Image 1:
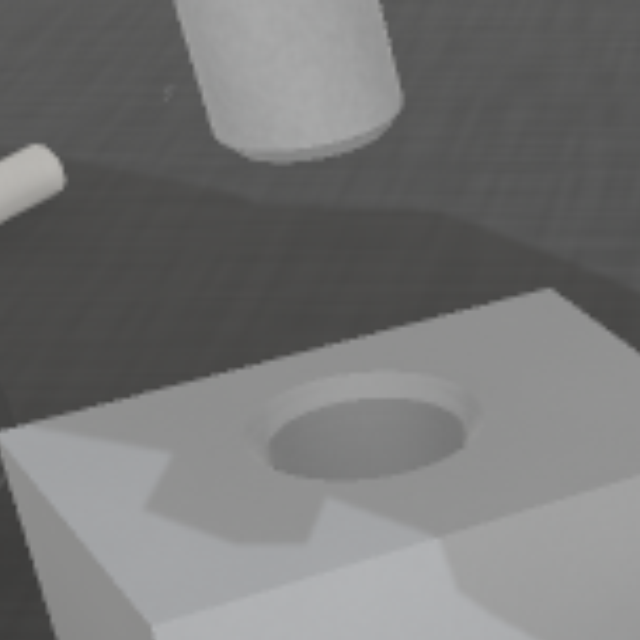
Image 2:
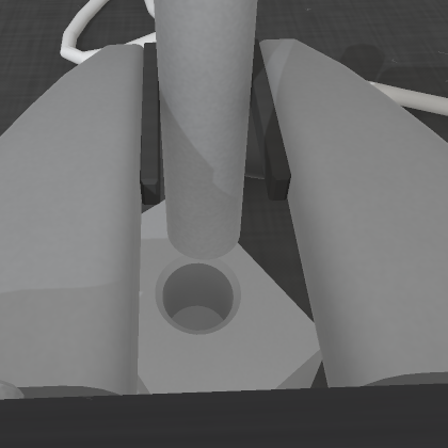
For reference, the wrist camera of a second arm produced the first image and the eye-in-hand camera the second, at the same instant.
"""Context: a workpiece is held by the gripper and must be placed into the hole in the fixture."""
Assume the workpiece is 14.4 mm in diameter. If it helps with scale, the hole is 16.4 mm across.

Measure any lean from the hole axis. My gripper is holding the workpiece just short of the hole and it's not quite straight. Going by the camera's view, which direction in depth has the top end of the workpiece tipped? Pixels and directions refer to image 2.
Away from the camera
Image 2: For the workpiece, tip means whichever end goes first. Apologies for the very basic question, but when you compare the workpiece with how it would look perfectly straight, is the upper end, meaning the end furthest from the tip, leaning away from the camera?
Yes
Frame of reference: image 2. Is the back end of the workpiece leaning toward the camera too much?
No
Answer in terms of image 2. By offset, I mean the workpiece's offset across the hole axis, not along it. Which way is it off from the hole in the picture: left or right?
Right
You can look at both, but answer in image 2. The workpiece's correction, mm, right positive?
-0.9 mm
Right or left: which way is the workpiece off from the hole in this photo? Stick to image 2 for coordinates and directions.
It's off to the right.
